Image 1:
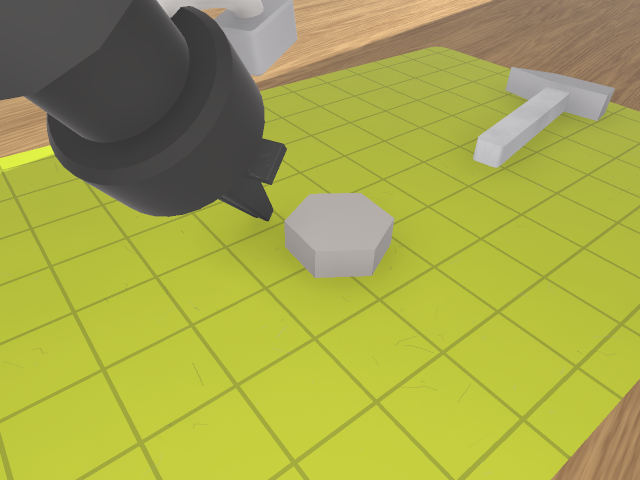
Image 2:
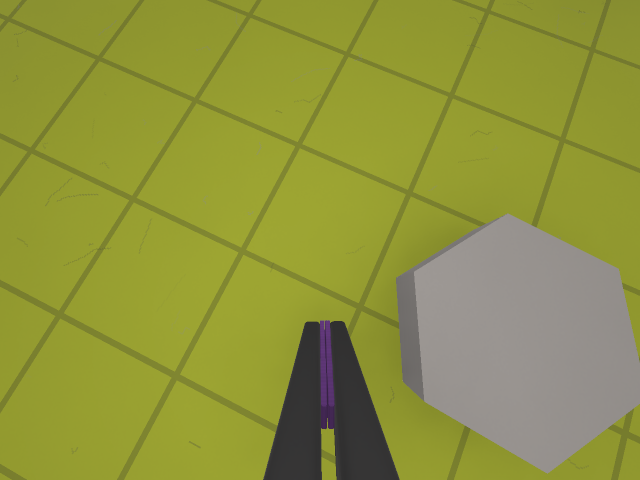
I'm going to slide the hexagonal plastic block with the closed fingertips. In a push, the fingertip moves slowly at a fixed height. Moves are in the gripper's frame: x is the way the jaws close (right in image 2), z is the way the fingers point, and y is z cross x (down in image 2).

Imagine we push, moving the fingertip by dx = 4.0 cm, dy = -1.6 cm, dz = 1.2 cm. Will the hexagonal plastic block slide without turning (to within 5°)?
No.
